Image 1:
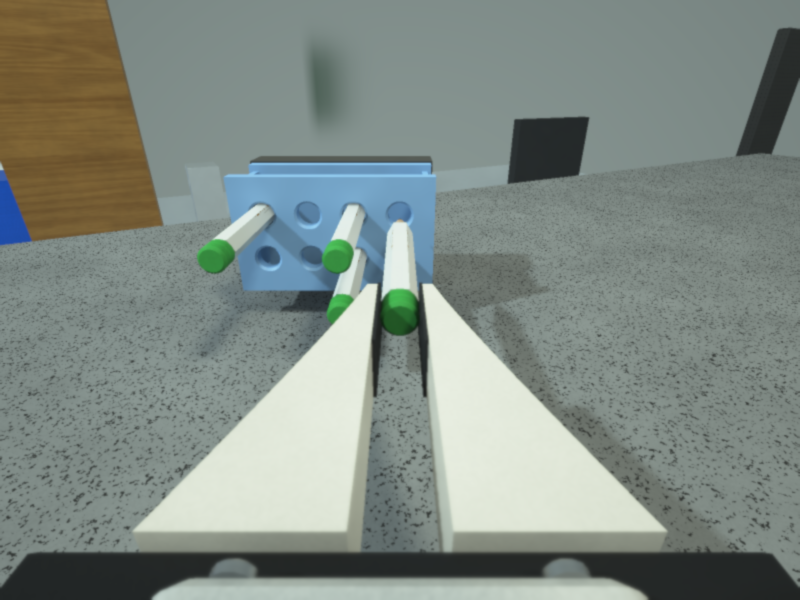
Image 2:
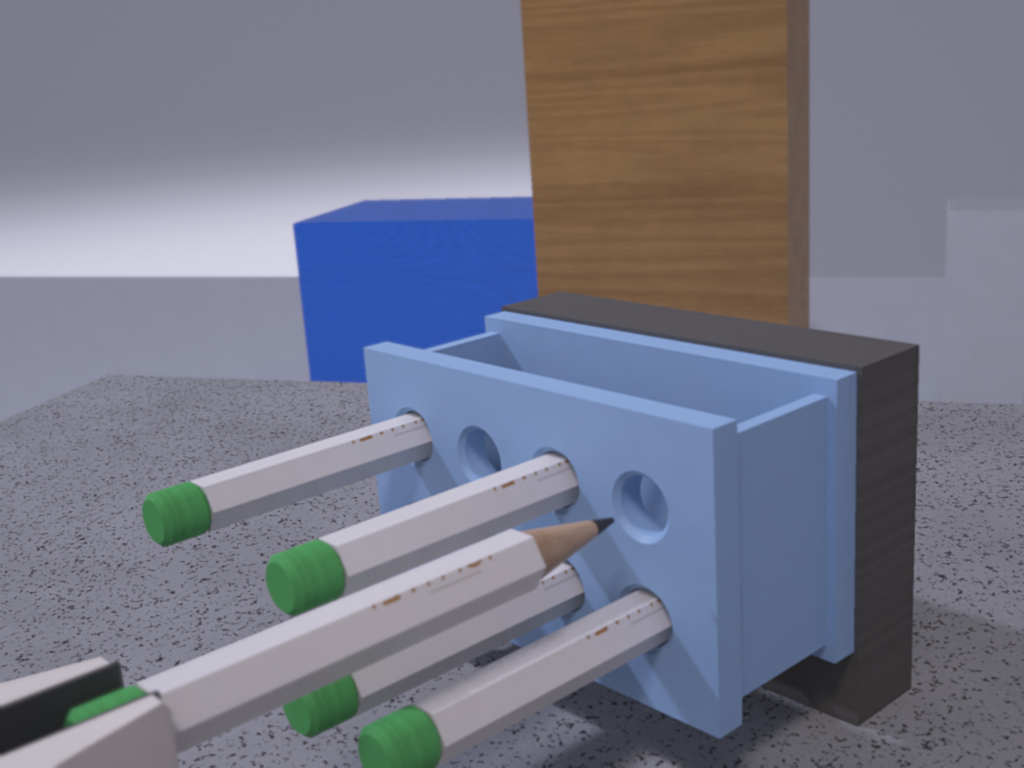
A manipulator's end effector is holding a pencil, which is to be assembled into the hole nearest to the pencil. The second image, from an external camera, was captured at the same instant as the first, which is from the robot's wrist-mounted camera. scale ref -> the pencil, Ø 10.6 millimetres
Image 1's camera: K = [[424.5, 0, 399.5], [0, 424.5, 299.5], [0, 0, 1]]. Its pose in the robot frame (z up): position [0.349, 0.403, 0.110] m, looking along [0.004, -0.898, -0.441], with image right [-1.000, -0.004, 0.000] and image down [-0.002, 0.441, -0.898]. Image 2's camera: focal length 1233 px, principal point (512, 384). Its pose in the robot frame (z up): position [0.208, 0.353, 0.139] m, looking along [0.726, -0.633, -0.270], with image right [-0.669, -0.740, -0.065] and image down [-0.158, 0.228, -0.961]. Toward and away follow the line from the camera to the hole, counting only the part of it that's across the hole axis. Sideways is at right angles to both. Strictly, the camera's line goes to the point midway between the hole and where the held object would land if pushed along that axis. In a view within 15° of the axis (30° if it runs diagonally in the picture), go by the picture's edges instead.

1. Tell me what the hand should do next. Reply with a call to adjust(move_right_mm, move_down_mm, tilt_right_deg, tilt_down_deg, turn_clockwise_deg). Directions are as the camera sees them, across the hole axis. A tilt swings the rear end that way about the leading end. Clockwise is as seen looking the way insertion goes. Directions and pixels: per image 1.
adjust(-0.2, 0.0, 0, 0, 0)
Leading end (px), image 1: (399, 219)
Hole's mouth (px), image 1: (399, 215)
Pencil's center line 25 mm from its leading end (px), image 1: (399, 235)
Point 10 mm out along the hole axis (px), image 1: (399, 221)
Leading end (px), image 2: (612, 520)
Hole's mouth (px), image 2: (640, 507)
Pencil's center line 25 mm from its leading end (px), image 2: (506, 566)
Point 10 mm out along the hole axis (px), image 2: (601, 524)
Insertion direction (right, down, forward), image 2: [0.74, -0.23, 0.63]
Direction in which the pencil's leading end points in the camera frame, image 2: [0.74, -0.23, 0.64]
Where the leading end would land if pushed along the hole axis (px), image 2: (640, 507)
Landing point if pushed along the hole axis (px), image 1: (400, 215)
